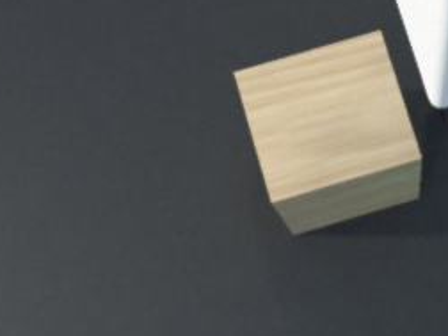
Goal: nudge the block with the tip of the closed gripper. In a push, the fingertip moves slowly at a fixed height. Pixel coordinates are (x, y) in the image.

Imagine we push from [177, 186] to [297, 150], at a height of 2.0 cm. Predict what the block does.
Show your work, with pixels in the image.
In the image, it goes mostly right.
The center of mass is at [333, 140].
The push's line passes through the center of mass.
Pushing right, through the center of mass, slides it with almost no turn.
Answer: It slides along with almost no turn.
